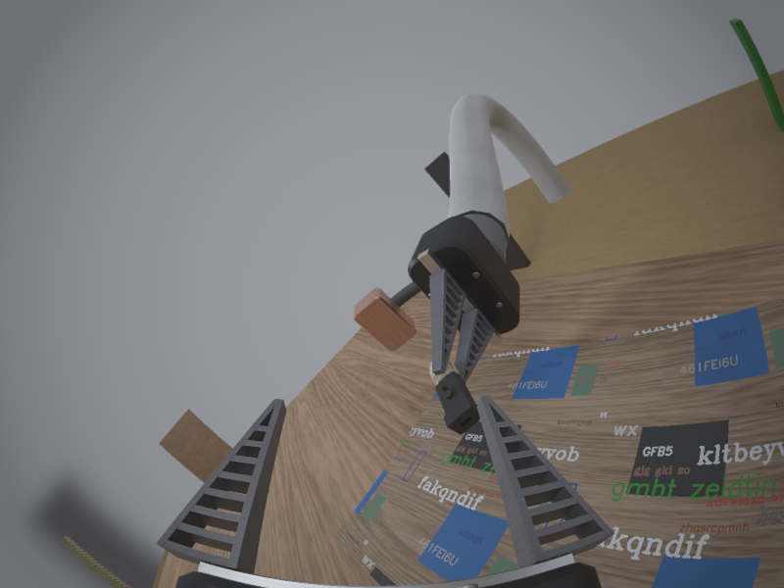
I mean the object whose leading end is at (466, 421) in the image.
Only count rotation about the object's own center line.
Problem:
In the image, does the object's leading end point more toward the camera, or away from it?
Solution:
toward
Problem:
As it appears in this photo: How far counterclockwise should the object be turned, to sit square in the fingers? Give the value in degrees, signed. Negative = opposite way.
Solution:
-6.2
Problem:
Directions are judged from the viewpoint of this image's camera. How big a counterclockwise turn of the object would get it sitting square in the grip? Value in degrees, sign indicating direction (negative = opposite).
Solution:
-6.2
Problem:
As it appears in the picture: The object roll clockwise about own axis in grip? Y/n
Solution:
no
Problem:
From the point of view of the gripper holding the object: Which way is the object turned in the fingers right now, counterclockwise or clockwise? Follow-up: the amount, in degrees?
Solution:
clockwise, 6.2 deg
